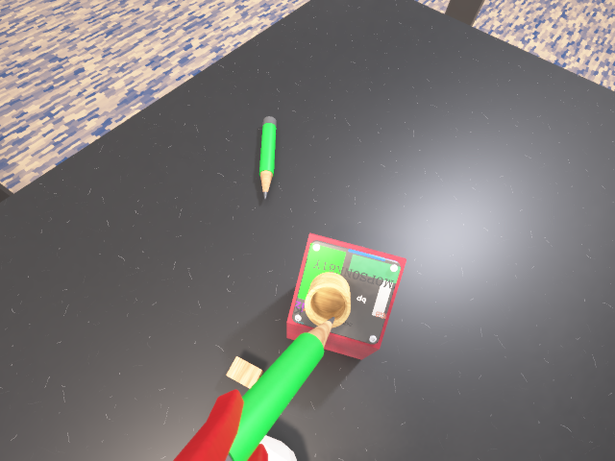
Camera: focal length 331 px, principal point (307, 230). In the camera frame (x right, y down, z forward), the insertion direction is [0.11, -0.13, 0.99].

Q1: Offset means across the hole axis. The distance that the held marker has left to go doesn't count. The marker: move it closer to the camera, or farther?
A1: Closer

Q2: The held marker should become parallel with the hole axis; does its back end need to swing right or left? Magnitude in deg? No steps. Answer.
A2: right, 20°

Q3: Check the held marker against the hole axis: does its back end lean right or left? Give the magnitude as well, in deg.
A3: left, 20°

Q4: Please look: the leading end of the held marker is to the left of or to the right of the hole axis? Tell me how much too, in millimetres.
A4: right, 5.2 mm

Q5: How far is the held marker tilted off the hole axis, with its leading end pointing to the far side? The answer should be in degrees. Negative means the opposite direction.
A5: -10

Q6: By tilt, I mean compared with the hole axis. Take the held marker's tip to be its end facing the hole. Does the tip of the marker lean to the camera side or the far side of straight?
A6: It leans to the camera side, by 10°.
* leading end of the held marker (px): (333, 318)
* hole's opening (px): (327, 306)
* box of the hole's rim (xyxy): [310, 289, 345, 322]
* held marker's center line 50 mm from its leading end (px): (300, 358)
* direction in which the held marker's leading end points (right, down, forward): [0.45, -0.24, 0.86]
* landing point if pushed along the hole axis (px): (333, 316)
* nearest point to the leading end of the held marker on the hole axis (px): (327, 307)
